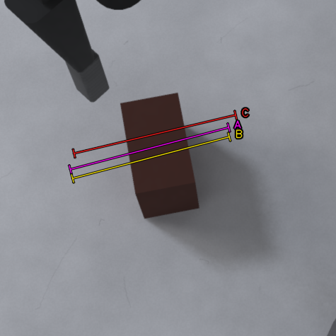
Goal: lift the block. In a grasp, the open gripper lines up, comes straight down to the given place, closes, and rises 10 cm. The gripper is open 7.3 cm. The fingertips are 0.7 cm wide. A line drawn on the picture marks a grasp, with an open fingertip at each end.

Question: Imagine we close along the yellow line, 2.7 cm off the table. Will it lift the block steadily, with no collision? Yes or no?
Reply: Yes
